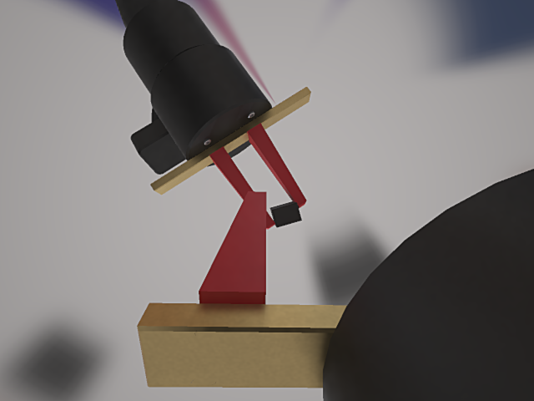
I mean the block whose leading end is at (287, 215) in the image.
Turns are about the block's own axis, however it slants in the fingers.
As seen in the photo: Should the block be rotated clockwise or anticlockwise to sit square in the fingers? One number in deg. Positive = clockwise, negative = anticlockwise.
-17.5
